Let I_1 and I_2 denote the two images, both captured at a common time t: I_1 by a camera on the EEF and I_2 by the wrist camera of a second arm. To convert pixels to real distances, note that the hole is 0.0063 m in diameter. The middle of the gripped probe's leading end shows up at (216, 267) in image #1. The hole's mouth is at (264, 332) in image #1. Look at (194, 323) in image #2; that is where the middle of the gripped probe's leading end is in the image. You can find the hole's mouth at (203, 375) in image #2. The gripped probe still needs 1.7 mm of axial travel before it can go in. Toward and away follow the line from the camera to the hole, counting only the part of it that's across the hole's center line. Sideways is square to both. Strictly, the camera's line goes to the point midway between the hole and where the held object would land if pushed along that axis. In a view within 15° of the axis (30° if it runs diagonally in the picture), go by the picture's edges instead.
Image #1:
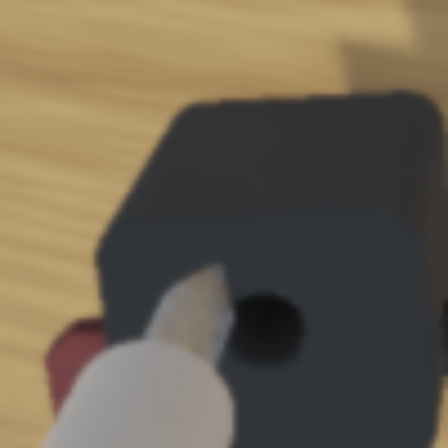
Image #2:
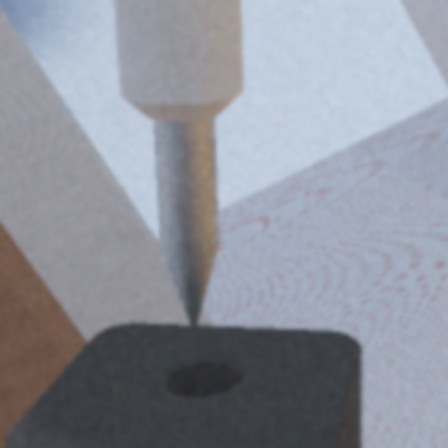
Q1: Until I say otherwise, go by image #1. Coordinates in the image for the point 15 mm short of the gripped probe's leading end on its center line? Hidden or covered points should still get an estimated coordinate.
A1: (175, 361)
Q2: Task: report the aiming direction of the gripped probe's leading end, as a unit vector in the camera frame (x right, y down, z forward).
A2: [0.03, -0.30, 0.95]
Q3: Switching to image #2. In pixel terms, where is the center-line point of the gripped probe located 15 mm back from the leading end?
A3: (186, 168)
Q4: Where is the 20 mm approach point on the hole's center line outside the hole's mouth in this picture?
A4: (193, 154)
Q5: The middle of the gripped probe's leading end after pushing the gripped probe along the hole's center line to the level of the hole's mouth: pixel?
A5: (195, 339)
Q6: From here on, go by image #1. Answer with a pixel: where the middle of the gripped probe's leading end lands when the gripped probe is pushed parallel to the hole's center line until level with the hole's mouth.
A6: (220, 258)
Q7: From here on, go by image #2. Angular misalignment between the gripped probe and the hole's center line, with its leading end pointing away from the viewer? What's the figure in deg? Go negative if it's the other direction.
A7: 0
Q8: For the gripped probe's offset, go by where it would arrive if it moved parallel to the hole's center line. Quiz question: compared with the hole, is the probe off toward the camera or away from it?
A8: Away from it
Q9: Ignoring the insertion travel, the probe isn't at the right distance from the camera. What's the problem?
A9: It's too far from the camera.
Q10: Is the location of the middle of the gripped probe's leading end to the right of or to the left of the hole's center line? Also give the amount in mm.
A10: 1 mm left
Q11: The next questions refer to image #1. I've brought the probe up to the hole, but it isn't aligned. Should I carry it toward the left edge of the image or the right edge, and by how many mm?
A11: The right edge, 5 mm
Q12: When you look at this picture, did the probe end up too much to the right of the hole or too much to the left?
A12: left
